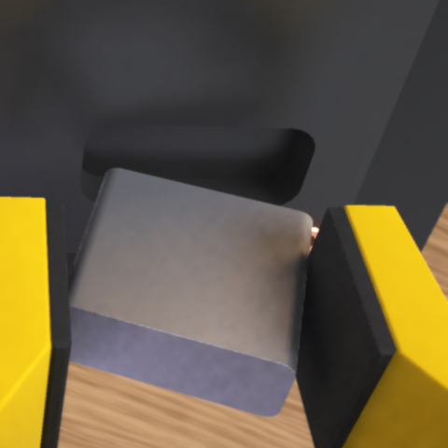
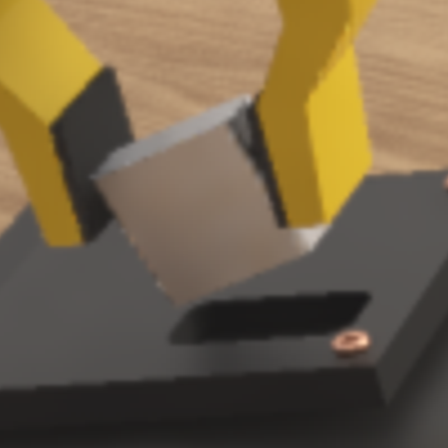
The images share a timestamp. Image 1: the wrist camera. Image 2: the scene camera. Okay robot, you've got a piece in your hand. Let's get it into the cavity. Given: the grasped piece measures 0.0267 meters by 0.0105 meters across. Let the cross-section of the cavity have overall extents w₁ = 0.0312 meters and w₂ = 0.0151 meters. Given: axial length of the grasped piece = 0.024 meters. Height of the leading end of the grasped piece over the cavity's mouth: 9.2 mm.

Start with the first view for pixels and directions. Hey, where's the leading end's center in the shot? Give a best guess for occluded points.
(201, 217)
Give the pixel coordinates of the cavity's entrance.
(195, 167)
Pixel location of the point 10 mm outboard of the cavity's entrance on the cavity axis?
(206, 220)
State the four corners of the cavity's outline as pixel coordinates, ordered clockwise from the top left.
(87, 123), (322, 129), (294, 208), (77, 203)
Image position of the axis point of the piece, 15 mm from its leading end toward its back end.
(181, 304)
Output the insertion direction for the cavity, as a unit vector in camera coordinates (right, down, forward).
[0.01, -0.69, 0.72]
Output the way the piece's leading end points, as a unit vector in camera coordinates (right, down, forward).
[0.31, -0.66, 0.68]
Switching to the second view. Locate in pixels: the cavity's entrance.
(269, 317)
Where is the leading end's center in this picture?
(250, 265)
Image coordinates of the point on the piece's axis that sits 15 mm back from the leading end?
(198, 184)
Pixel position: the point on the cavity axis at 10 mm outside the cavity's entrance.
(252, 259)
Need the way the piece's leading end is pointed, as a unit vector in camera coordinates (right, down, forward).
[0.46, 0.80, 0.37]
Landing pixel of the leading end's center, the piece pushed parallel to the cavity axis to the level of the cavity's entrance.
(265, 318)
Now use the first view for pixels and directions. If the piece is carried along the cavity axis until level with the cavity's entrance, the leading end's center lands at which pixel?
(191, 169)
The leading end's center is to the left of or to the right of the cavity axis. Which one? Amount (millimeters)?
Left, 1 mm
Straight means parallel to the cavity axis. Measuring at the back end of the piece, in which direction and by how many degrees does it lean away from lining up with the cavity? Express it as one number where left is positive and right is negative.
+17°
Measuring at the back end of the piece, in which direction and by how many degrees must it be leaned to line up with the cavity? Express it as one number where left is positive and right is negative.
-17°
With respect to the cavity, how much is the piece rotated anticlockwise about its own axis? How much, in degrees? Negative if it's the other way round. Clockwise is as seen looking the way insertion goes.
0
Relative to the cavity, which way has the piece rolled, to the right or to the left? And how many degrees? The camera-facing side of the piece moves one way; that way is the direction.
0°
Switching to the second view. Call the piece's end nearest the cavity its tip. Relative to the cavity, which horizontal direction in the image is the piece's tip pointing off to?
Right
